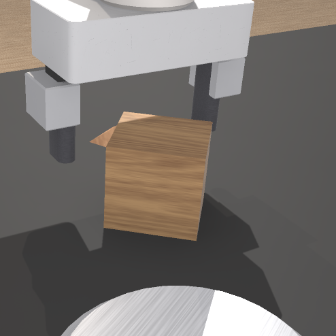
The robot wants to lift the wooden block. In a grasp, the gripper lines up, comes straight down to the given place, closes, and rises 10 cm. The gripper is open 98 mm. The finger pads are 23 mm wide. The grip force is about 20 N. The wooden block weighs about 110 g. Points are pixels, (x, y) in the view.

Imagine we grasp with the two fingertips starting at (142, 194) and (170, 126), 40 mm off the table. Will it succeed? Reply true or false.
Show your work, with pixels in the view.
Way in: clear.
The fingers overlap it by 18 mm from their tips.
Width at the pads: 54 mm
Once gripped, the pads press on it head-on.
Weight: about 110 g
Center of mass: (158, 174), 2 mm horizontally from the middle of where it's gripped
The pads can hold that.
Answer: true
